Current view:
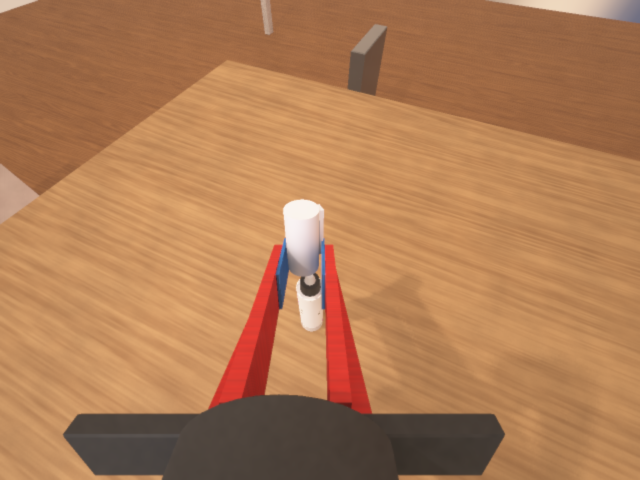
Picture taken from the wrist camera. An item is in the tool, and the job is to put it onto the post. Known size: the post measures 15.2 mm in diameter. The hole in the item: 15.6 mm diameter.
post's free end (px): (309, 275)
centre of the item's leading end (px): (303, 265)
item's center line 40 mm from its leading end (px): (301, 213)
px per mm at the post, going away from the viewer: 1.4
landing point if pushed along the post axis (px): (304, 274)
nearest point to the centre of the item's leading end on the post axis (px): (309, 266)
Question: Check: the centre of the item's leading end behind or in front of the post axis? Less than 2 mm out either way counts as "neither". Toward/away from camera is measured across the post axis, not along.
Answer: neither
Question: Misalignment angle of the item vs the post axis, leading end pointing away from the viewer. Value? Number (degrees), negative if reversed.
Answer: -16.2
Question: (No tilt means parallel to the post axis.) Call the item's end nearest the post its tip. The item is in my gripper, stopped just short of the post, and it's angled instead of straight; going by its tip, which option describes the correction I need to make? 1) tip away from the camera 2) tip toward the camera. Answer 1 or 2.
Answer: 1
